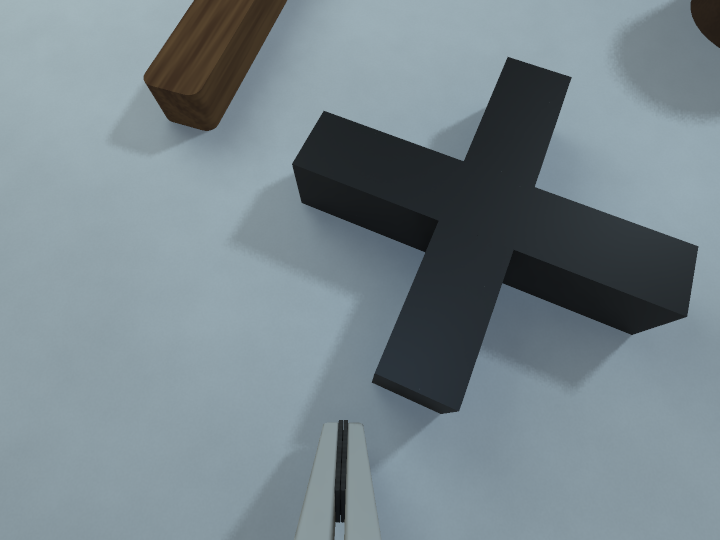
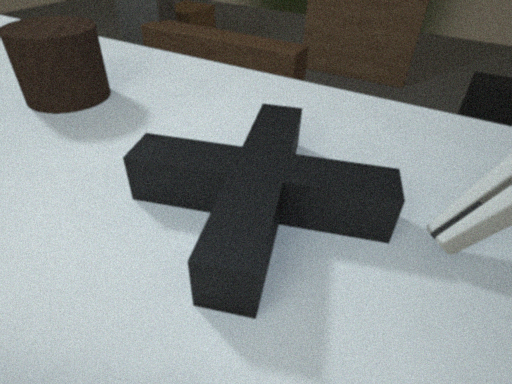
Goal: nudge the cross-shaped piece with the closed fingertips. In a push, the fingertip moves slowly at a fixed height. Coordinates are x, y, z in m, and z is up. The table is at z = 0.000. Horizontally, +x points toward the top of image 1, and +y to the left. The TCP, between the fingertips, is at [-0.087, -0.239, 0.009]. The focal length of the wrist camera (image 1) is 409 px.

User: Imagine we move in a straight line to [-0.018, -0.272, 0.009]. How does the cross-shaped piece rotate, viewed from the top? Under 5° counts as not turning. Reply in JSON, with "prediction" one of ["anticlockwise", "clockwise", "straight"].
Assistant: {"prediction": "clockwise"}

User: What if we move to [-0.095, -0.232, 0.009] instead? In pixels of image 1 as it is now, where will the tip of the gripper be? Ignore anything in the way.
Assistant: [319, 458]

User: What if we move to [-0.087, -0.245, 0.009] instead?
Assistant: [359, 435]

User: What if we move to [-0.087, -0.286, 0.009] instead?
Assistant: [481, 435]
